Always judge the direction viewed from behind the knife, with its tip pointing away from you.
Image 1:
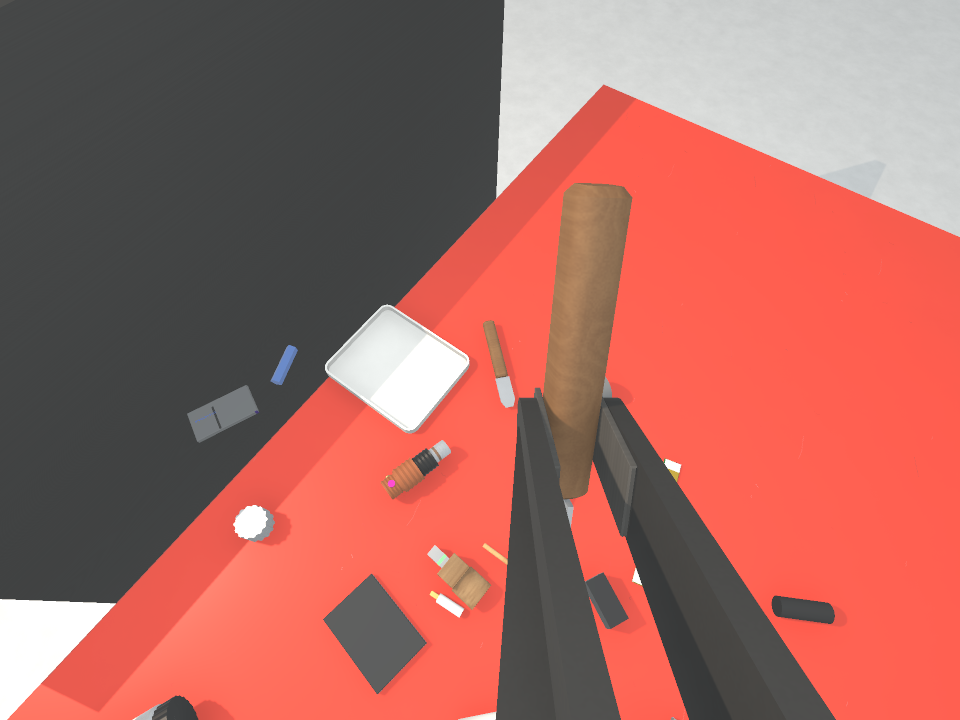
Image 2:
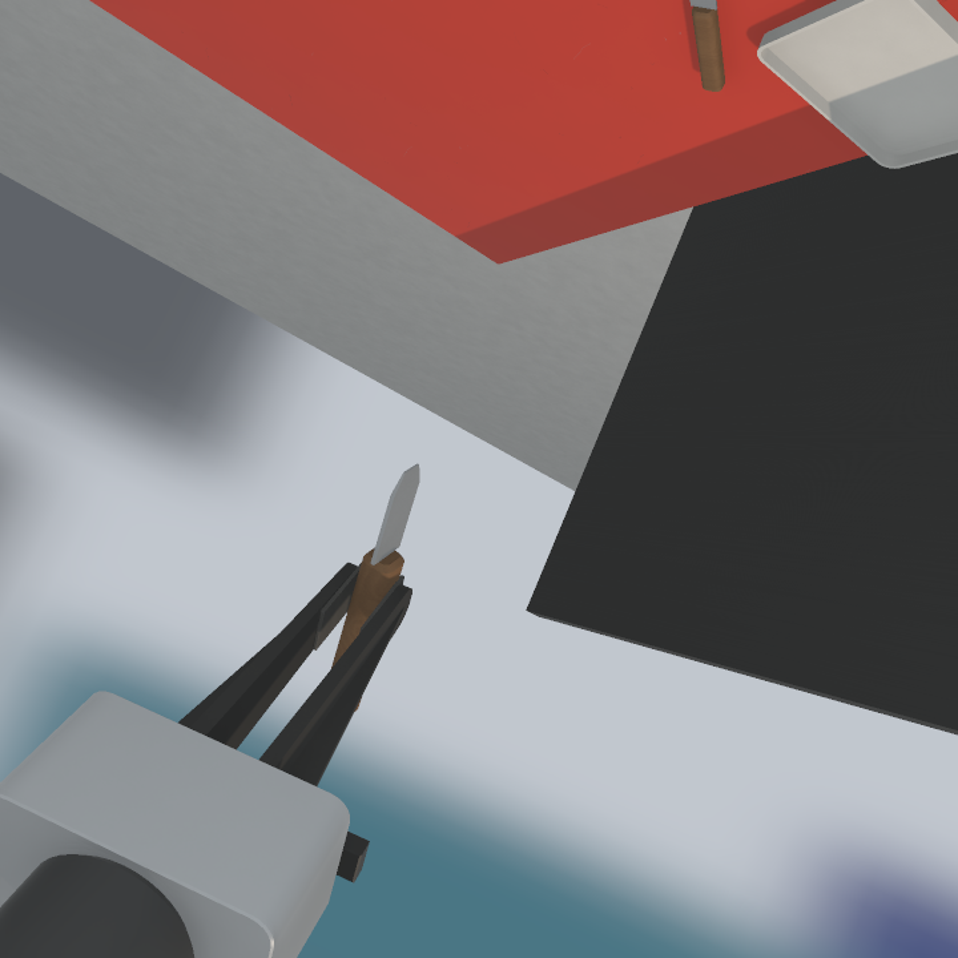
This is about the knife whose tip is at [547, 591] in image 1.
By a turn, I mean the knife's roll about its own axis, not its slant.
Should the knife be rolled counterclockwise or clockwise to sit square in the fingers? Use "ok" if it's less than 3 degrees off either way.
Clockwise

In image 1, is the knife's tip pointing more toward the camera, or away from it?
Away
